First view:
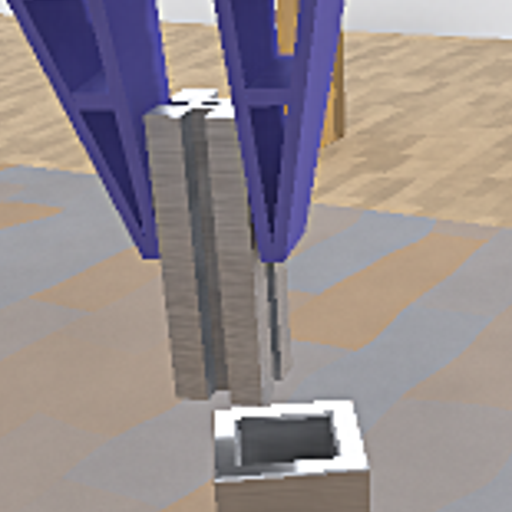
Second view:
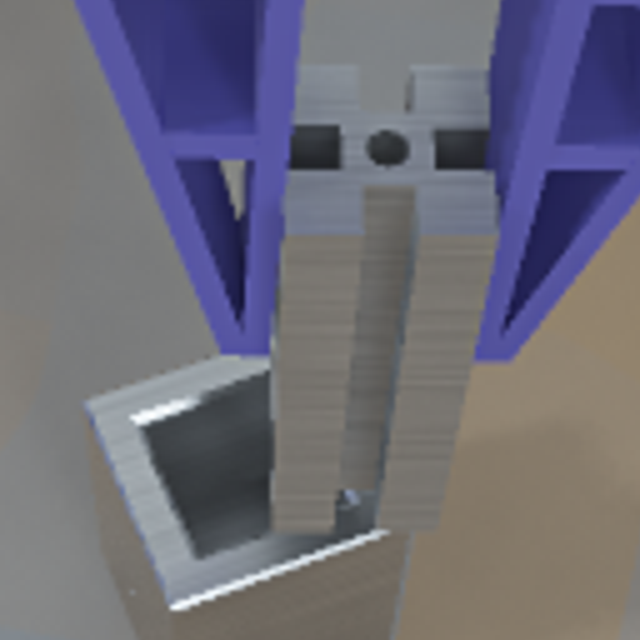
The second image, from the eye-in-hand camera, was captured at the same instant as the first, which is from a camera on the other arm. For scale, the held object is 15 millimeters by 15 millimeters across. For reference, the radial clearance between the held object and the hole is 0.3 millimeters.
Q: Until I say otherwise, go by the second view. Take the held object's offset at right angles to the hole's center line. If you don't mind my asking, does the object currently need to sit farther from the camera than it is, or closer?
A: farther
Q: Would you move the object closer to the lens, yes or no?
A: No
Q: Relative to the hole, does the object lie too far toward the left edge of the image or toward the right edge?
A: It lies too far toward the right edge.
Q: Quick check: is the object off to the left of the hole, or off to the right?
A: It's off to the right.
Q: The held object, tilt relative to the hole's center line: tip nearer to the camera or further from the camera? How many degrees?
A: 0°
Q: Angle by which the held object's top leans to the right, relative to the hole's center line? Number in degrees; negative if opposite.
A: 0
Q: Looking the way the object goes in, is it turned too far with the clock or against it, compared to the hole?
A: With it
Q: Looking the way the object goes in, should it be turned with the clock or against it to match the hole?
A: Against it
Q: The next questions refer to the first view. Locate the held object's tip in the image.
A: (235, 382)
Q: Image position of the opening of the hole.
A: (286, 437)
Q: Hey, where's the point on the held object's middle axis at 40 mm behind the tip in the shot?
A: (214, 138)
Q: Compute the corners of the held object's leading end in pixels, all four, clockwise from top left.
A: (209, 360), (292, 367), (263, 406), (176, 398)
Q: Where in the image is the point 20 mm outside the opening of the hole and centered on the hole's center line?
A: (279, 324)
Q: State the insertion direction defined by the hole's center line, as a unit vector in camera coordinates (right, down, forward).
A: [0.06, 0.84, 0.53]
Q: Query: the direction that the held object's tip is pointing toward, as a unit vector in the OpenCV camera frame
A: [0.06, 0.84, 0.53]
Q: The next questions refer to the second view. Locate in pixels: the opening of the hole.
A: (244, 459)
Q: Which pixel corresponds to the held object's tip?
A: (352, 459)
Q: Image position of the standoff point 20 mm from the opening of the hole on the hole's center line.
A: (245, 346)
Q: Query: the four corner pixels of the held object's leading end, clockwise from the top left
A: (269, 388), (429, 389), (437, 531), (271, 531)
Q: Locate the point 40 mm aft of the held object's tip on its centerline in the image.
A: (382, 192)
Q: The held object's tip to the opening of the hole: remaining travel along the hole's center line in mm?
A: 7.2 mm
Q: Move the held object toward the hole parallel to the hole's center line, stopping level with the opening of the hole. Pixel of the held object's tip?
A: (347, 495)
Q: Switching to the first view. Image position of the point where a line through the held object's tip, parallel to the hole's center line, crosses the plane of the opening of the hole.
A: (238, 420)
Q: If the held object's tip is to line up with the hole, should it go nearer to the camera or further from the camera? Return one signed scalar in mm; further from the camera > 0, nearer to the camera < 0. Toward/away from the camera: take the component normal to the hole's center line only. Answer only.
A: -7.2
